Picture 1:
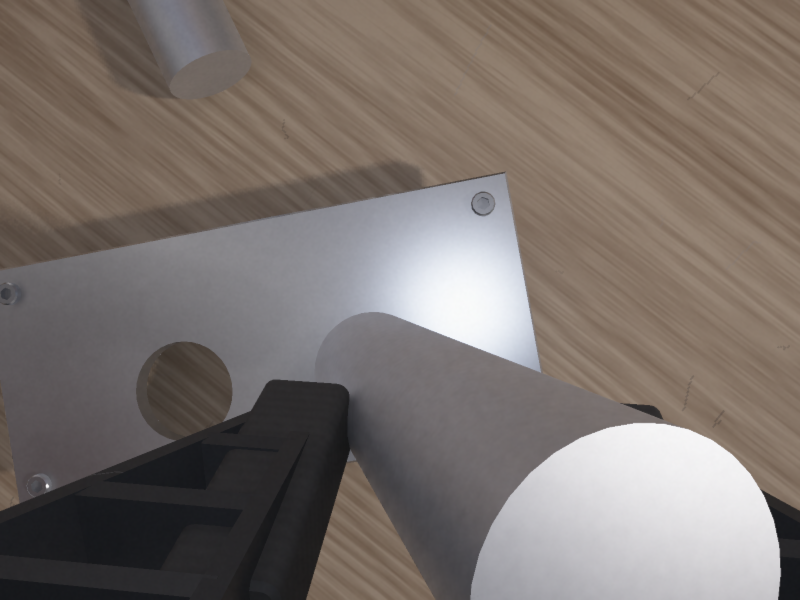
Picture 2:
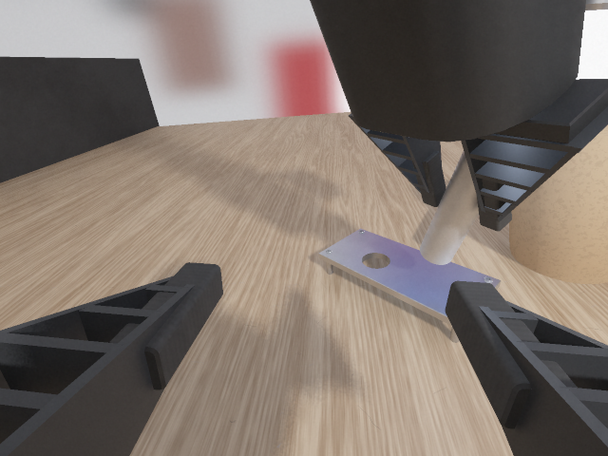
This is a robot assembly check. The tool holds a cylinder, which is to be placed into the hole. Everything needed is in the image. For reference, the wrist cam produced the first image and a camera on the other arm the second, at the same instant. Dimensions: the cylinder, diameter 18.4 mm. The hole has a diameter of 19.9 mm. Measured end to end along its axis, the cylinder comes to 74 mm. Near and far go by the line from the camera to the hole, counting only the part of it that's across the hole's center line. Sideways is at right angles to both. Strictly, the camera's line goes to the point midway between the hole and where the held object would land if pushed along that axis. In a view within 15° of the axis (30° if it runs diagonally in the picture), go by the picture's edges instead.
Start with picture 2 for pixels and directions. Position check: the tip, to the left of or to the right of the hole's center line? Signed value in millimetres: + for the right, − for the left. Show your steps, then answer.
Tip at (435, 252), hole at (375, 260)
Gap along the axis ≈ 24.3 mm
Pushed straight in, it lands at (431, 285)
Its miss has a component of 57.1 px to the right
Scale that way ≈ 1.59 px/mm
Offset = 57.1 / 1.59 = 35.9 mm
Answer: 35.9

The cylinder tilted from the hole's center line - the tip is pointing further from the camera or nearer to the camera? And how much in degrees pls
further, 15°

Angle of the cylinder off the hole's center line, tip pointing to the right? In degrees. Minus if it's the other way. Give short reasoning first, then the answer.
Tip at (435, 252)
30 mm back along its center line: (455, 214)
If it were straight, that would be at (442, 204)
The difference has a component of 12.2 px to the right
At about 2.1 px/mm, that's 12.2 / 2.1 = 5.8 mm
Its tail end leans asin(5.8 / 30) = 11° that way, so its tip points to the left
Answer: -11

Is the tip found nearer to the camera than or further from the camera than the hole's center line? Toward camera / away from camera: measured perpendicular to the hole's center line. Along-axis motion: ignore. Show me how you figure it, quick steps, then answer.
Picture 2: tip at (435, 252), hole at (375, 260)
Picture 1: tip at (372, 369), hole at (183, 391)
Let g be the gap along the axis, d the offset away from picture 2's camera, and s the offset to the right in picture 2
s ≈ 36.0 mm
In picture 2 it looks 6.4 mm out along the axis: 0.83 g + 0.56 d - 0.06 s = 6.4
In picture 1 it looks 5.2 mm across the axis (down is positive): -0.92 d - 0.39 s = 5.2
Solving: g = 24.4 mm, d = -20.9 mm
Answer: nearer

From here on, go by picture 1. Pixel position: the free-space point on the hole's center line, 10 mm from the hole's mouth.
(162, 397)

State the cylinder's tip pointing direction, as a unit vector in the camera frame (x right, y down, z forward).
[-0.23, -0.06, 0.97]

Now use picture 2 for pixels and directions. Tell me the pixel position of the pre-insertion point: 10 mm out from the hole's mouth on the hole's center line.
(376, 248)

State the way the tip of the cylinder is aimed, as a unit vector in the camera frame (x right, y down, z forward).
[-0.03, 0.69, 0.72]

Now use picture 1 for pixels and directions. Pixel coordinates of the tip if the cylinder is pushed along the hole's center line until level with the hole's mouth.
(389, 358)
